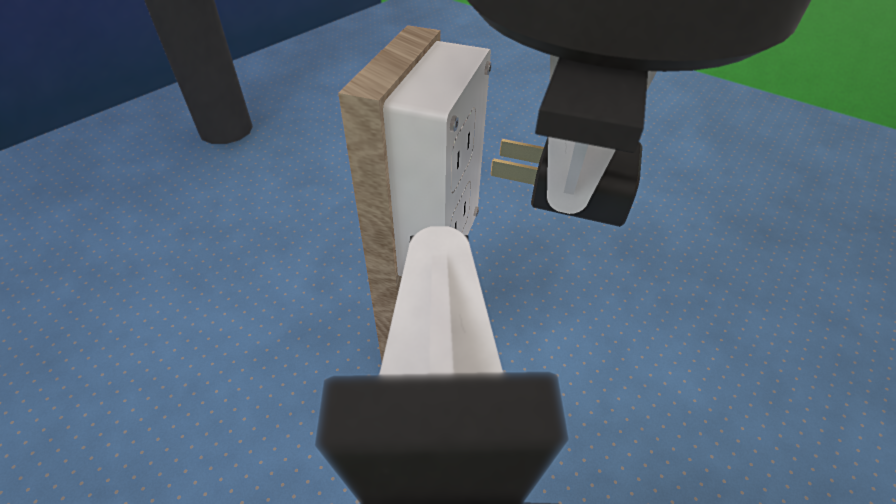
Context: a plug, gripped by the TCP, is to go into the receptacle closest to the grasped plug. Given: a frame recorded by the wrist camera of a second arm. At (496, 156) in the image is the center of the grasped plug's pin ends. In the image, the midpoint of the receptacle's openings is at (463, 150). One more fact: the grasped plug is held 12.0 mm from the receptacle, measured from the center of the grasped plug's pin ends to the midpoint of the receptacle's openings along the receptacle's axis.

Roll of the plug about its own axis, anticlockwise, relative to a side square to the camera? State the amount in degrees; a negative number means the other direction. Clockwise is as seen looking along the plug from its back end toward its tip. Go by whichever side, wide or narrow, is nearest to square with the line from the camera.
35

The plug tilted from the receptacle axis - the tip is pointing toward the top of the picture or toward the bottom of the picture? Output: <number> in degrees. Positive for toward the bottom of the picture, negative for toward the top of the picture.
0
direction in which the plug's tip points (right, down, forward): [-0.95, -0.24, 0.21]
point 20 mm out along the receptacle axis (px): (518, 161)
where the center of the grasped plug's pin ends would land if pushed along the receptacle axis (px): (463, 150)
